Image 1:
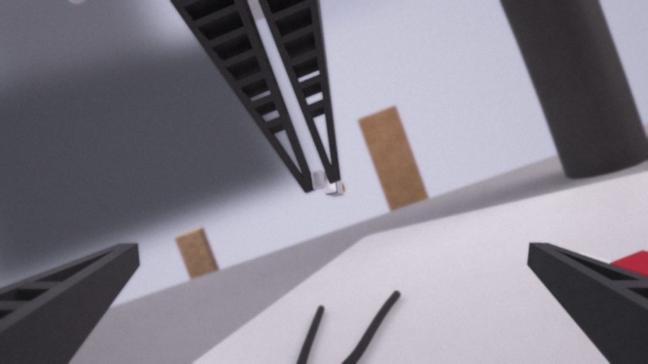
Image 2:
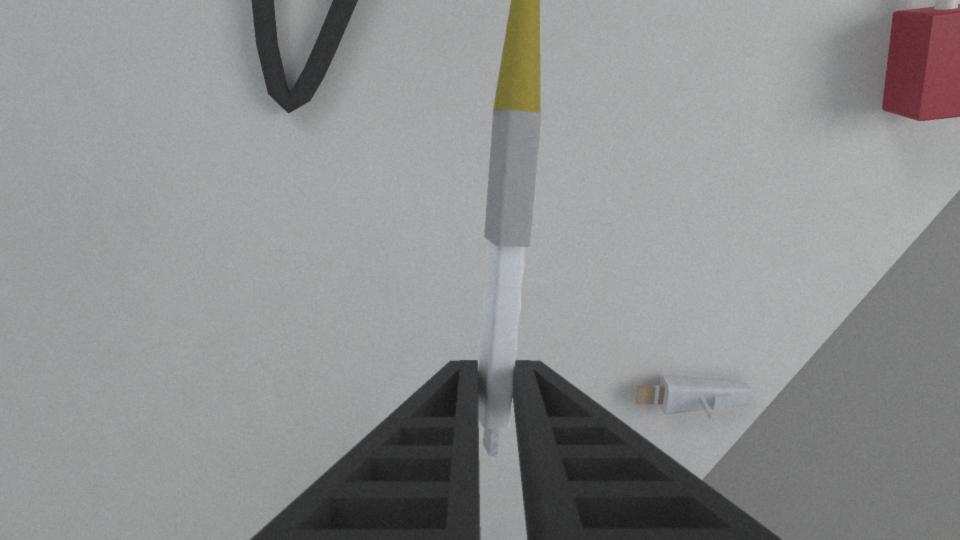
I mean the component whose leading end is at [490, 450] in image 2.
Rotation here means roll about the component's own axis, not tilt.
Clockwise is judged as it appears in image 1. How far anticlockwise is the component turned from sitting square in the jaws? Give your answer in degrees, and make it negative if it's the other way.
-13

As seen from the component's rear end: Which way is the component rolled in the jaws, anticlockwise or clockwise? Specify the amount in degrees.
Anticlockwise, 13°

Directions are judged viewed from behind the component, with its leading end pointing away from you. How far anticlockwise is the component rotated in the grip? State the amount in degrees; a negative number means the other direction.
+13

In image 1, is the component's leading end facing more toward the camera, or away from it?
Toward

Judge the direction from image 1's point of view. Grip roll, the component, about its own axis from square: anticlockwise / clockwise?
Clockwise
